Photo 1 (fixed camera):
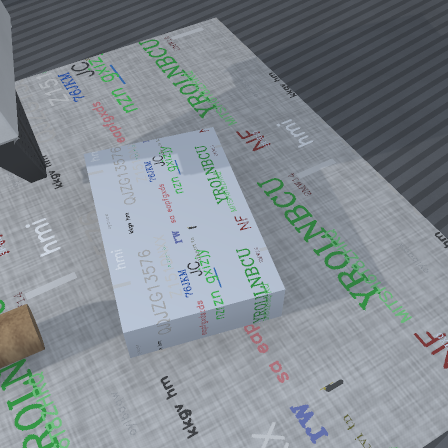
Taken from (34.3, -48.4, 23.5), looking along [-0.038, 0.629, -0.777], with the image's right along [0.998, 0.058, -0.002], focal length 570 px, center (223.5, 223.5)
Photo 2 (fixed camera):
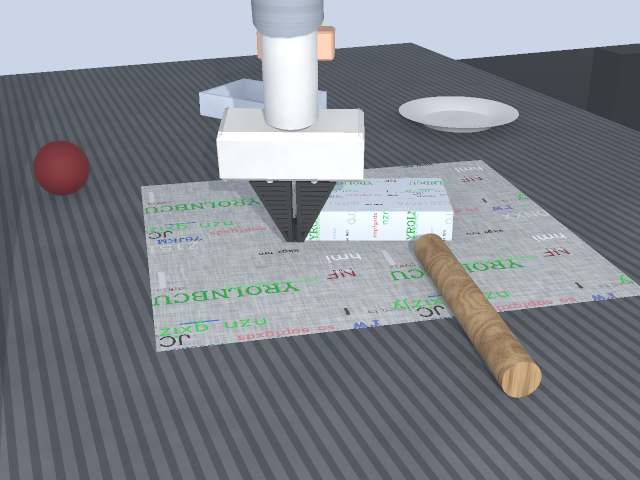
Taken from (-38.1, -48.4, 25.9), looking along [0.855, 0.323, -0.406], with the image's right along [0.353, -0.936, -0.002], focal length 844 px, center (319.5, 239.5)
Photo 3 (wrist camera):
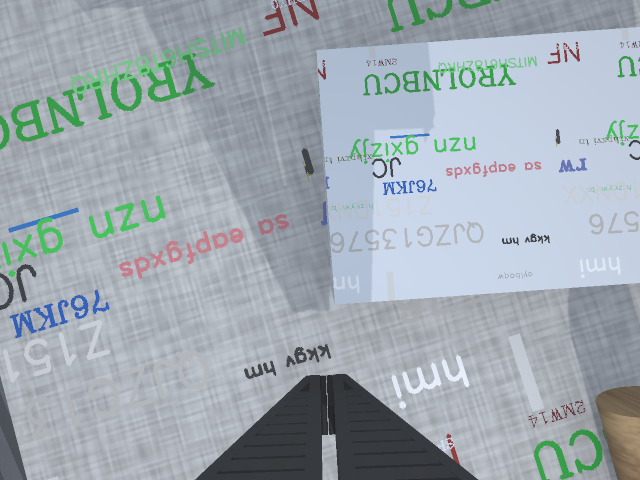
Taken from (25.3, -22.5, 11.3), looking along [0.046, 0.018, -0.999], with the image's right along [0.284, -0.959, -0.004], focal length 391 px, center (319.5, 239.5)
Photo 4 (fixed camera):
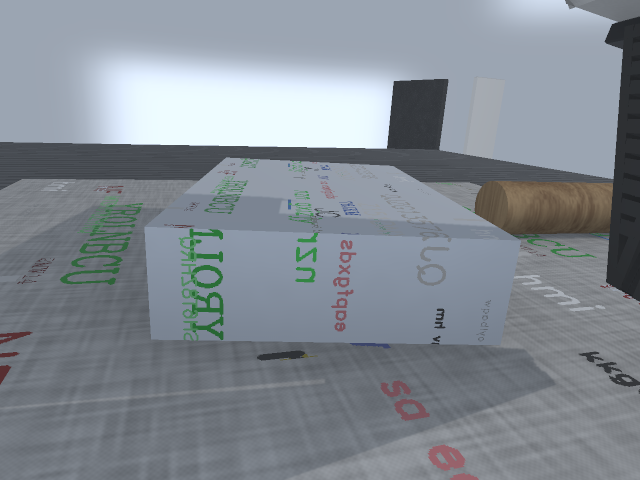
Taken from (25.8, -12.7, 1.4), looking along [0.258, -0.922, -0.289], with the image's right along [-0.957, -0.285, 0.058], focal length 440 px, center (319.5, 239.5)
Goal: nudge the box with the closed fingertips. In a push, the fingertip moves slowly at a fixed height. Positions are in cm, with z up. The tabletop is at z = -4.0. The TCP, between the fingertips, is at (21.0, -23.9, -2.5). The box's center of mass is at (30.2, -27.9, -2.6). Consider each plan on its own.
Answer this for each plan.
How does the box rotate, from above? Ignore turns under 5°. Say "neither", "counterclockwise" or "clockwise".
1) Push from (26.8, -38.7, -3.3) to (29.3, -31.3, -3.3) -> counterclockwise
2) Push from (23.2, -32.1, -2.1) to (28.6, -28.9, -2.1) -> neither
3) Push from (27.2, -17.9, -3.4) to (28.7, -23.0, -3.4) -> neither
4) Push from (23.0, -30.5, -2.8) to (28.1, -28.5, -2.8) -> neither
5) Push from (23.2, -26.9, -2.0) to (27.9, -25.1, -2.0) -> clockwise
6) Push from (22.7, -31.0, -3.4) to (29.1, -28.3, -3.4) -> neither
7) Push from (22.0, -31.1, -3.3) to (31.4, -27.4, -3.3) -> neither
